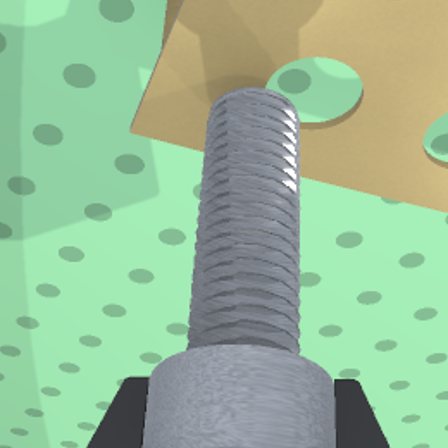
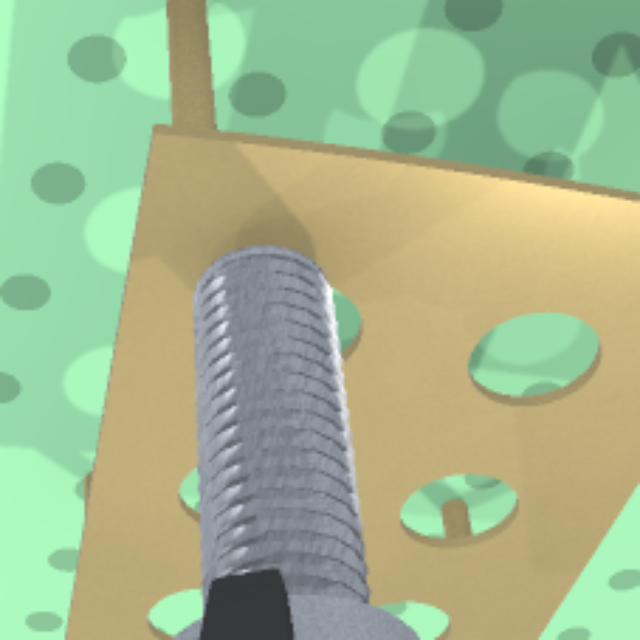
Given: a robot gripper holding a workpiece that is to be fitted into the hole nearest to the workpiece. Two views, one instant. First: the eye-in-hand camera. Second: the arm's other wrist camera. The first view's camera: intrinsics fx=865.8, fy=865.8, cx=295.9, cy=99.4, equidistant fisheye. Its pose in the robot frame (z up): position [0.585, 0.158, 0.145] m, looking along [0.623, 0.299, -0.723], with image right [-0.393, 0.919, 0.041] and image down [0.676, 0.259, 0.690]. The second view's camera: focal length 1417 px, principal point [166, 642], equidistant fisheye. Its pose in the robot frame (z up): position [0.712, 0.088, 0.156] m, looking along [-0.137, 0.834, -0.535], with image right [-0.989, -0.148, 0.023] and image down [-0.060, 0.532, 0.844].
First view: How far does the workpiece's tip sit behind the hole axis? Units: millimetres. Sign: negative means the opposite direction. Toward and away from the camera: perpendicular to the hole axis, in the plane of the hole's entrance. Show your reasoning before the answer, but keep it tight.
The first view: tip at [253, 117], hole at [314, 94]
The second view: tip at [262, 294], hole at [291, 332]
Let g be the gap along the axis, d the offset away from the first view's camera, and s the offset to the right in the first view
s ≈ -10.6 mm
In the first view it looks 3.1 mm out along the axis: 0.69 g + 0.73 d + 0.04 s = 3.1
In the second view it looks -2.8 mm across the axis (right is positive): -0.99 d + 0.13 s = -2.8
Solving: g = 3.6 mm, d = 1.4 mm
Answer: 1.4
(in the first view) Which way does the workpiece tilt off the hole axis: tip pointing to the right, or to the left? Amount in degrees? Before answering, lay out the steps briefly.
Tip at [253, 117]
50 mm back along its center line: [242, 380]
If it were straight, that would be at [257, 380]
The difference has a component of 15.2 px to the left
At about 7.43 px/mm, that's 15.2 / 7.43 = 2.0 mm
Its rear end leans asin(2.0 / 50) = 2° that way, so its tip points to the right
Answer: Right, 2°
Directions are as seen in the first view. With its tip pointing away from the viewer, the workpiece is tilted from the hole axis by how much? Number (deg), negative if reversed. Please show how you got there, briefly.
Tip at [253, 117]
50 mm back along its center line: [242, 380]
If it were straight, that would be at [257, 380]
The difference has a component of 0.5 px away from the viewer
At about 3.44 px/mm, that's 0.5 / 3.44 = 0.1 mm
Its rear end leans asin(0.1 / 50) = 0° that way
Answer: 0
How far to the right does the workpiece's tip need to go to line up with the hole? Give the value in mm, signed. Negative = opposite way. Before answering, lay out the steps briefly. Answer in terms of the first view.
Tip at [253, 117], hole at [314, 94]
Gap along the axis ≈ 3.6 mm
Pushed straight in, it lands at [253, 103]
Its miss has a component of 60.8 px to the left
Scale that way ≈ 5.76 px/mm
Offset = 60.8 / 5.76 = 10.6 mm
Answer: 10.6
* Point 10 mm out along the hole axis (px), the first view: [317, 136]
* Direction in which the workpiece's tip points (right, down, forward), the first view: [0.00, -0.69, 0.72]
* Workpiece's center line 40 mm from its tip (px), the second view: [284, 575]
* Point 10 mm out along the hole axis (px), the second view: [298, 393]
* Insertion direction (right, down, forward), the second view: [-0.02, -0.84, 0.54]
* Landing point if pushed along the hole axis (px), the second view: [260, 273]
